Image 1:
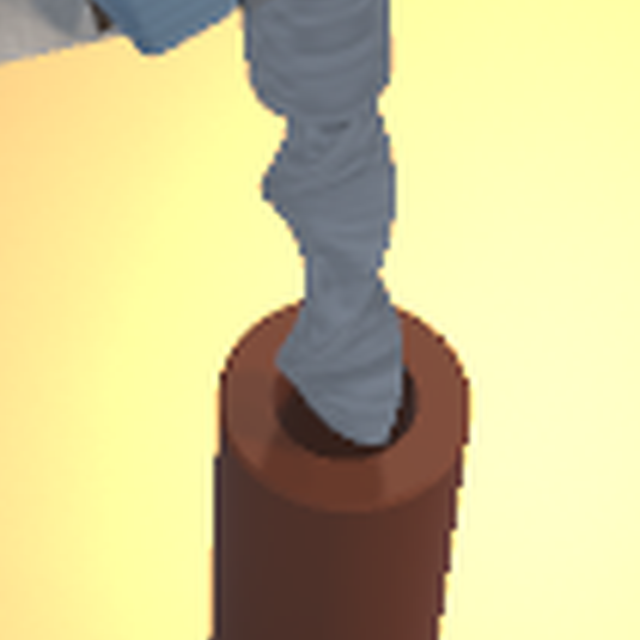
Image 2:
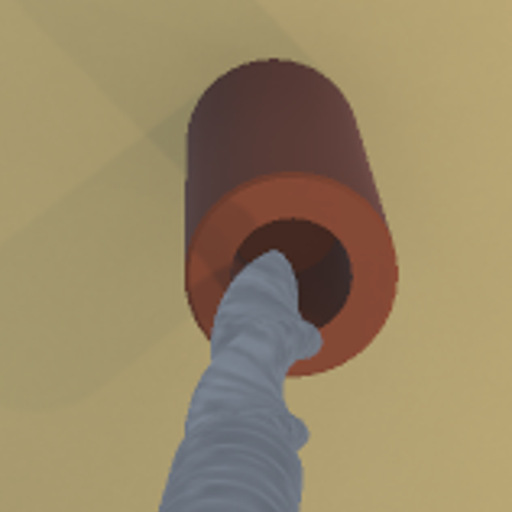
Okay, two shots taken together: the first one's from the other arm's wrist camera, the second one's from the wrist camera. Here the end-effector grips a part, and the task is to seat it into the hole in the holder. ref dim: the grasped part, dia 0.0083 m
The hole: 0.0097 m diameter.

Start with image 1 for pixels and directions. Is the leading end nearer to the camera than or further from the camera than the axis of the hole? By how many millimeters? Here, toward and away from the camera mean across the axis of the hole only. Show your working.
Image 1: leading end at (342,401), hole at (344,397)
Image 2: leading end at (274,300), hole at (291,277)
Let g be the gap along the axis, d the offset away from image 1's camera, and s the offset to the right in image 1
s ≈ -0.2 mm
In image 1 it looks -0.2 mm out along the axis: 0.53 g + 0.85 d = -0.2
In image 2 it looks 1.7 mm out along the axis: 0.28 g - 0.59 d + 0.76 s = 1.7
Solving: g = 2.6 mm, d = -1.9 mm
Final answer: Nearer, 1.9 mm
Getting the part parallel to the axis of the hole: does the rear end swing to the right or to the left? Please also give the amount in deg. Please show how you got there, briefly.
Leading end at (342,401)
30 mm back along its center line: (325,152)
If it were straight, that would be at (365,131)
The difference has a component of 38.3 px to the left
At about 17.11 px/mm, that's 38.3 / 17.11 = 2.2 mm
Its rear end leans asin(2.2 / 30) = 4° that way, so its leading end points to the right
Final answer: Right, 4°
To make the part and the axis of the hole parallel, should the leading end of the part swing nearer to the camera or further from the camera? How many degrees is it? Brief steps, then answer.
If it were straight, the part would be seen about 32° from end-on
It's seen about 29° from end-on
Its rear end leans 32 - 29 = 3° nearer to the camera, so its leading end points further from the camera
Final answer: Nearer, 3°
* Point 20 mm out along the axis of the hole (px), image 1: (360,226)
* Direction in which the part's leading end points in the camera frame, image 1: [0.06, 0.55, 0.83]
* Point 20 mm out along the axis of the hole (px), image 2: (302,356)
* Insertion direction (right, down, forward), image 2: [0.02, -0.22, 0.98]
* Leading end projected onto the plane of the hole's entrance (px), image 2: (273,291)
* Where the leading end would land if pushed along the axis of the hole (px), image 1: (340,420)
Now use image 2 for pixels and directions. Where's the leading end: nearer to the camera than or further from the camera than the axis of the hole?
Further
